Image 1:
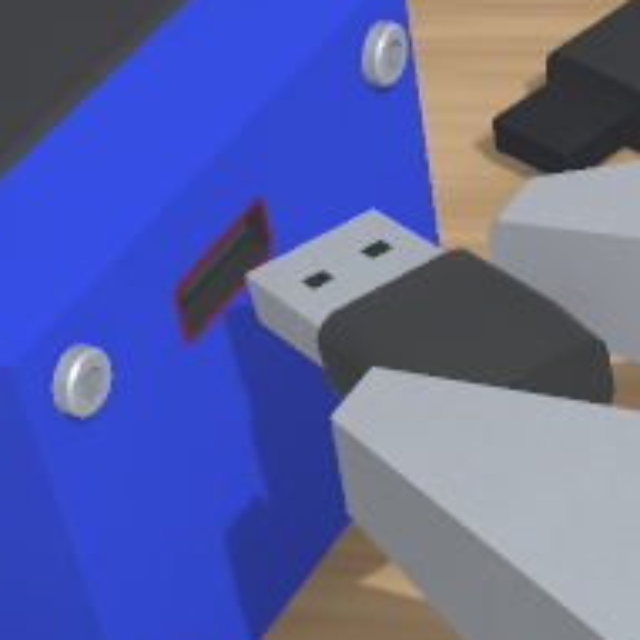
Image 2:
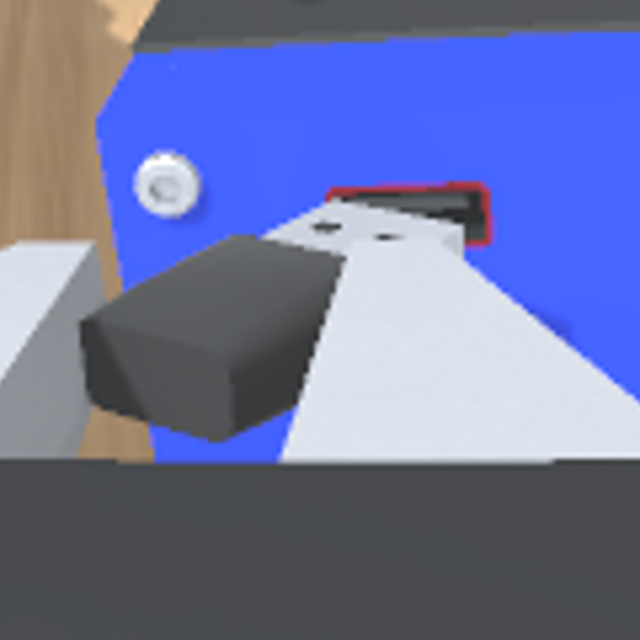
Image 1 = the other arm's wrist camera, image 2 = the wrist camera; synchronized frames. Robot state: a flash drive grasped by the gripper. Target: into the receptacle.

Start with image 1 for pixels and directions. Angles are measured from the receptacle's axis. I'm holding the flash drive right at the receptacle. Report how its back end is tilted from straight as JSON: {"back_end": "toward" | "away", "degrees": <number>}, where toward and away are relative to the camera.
{"back_end": "toward", "degrees": 25}
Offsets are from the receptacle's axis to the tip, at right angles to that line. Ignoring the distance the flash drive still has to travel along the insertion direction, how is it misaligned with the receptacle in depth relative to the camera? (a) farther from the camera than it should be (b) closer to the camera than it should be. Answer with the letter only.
b
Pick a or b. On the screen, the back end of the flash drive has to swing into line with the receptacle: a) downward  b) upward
b
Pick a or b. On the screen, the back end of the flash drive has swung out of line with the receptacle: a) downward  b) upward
a
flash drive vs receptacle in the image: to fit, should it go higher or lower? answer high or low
low
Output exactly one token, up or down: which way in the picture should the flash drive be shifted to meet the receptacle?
down
